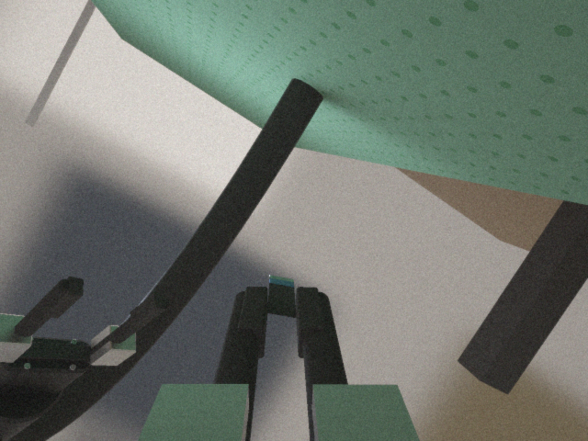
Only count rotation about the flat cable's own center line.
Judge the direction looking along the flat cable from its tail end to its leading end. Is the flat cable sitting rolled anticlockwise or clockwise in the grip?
clockwise
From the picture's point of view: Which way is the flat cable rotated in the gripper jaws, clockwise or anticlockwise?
clockwise
